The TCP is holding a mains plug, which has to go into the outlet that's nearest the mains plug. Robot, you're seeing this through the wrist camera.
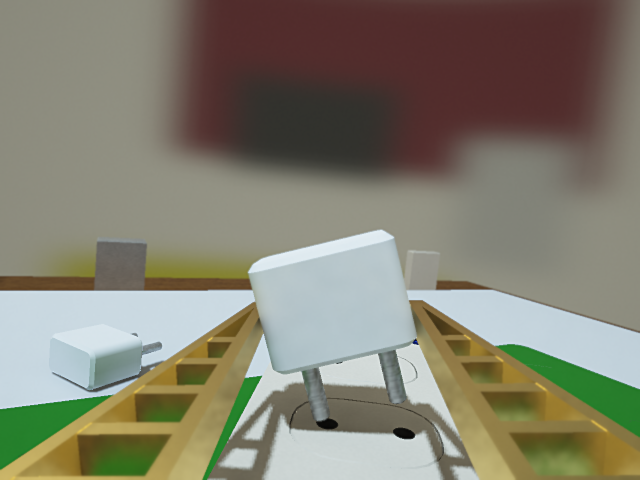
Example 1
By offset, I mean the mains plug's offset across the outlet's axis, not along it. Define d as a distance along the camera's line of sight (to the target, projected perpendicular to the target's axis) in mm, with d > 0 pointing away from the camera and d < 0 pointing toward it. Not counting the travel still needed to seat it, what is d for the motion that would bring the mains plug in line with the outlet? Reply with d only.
1.6
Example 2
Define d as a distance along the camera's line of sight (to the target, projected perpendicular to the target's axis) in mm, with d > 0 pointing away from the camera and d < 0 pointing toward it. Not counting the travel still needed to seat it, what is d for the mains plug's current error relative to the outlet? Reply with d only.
-1.6
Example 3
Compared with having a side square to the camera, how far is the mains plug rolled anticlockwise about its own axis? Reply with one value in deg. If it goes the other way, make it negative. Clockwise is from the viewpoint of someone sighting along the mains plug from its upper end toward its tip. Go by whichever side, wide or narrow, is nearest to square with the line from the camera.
-3.8
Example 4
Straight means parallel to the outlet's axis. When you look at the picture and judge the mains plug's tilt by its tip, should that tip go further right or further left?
The tip should go further left.
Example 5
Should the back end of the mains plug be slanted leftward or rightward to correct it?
It should be slanted rightward.
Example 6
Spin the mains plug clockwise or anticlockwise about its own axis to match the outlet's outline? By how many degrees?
clockwise, 1.9°
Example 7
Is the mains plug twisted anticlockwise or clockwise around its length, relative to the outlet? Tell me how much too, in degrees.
anticlockwise, 1.9°
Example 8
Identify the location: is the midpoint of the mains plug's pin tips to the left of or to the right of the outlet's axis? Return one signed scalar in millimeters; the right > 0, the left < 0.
-1.8
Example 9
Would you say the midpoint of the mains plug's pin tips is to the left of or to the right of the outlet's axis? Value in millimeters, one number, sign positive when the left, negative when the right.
1.8
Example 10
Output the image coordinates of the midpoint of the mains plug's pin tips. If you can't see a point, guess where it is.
(360, 409)
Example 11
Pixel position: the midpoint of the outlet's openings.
(365, 428)
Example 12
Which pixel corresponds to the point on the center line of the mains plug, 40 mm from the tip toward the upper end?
(321, 249)
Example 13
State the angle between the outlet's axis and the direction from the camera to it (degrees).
62.2°
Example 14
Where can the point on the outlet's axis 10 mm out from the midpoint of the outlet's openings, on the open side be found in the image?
(369, 389)
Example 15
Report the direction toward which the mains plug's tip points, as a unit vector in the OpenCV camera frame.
[0.24, 0.97, 0.06]
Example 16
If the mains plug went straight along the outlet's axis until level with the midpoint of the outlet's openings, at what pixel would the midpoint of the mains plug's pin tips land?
(357, 430)
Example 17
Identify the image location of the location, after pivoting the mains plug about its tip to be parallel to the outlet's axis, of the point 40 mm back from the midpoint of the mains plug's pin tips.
(378, 246)
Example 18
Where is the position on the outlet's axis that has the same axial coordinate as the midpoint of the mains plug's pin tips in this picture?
(367, 407)
